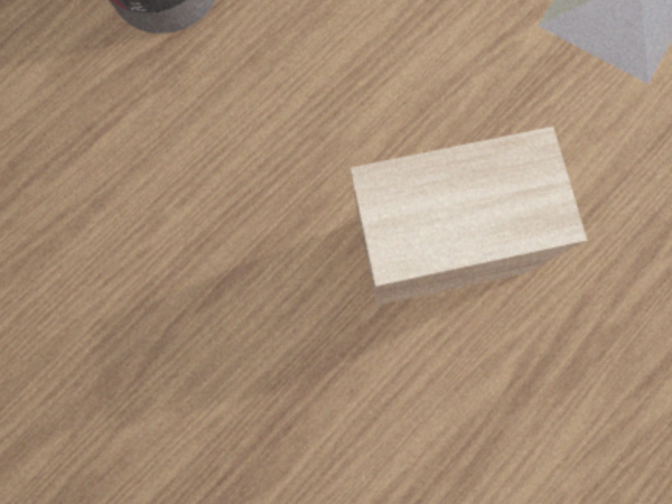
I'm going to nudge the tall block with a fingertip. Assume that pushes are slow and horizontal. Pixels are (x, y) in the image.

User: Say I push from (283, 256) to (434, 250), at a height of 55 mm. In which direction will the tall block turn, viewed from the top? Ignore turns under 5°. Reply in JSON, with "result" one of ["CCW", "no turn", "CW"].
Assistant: {"result": "CCW"}
